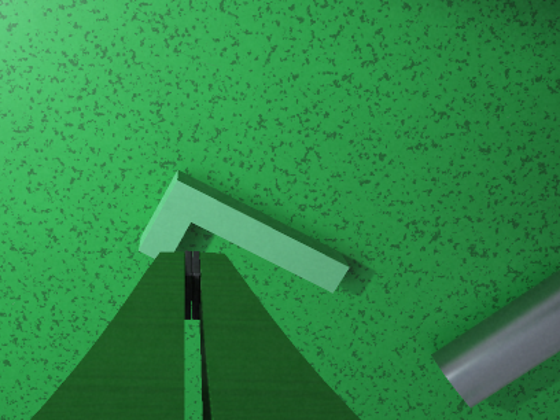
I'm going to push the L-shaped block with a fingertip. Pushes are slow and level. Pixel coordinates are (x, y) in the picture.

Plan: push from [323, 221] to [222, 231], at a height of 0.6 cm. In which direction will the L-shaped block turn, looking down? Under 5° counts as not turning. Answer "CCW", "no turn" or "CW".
CW
